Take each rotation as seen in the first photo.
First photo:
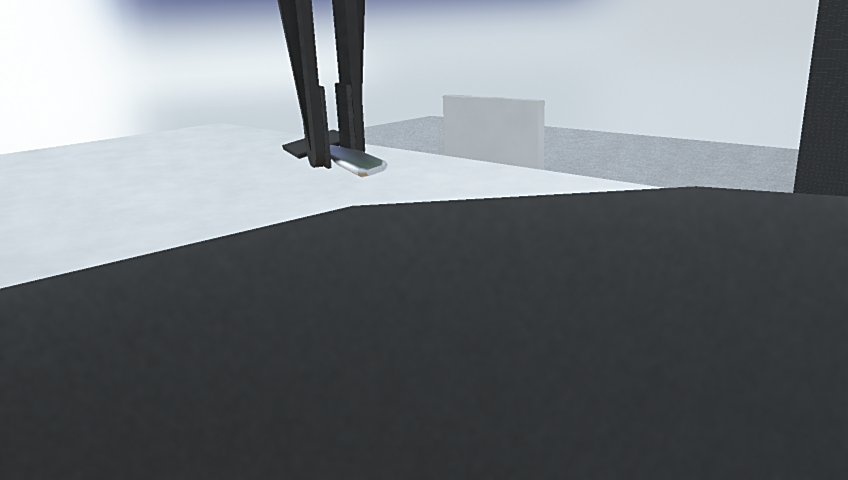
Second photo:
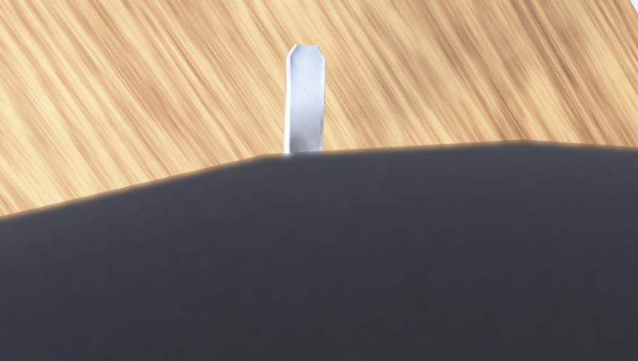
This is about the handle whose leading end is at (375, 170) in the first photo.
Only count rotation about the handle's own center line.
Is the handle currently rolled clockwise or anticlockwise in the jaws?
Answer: Anticlockwise

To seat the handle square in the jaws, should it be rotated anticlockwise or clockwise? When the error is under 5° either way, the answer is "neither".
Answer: Clockwise
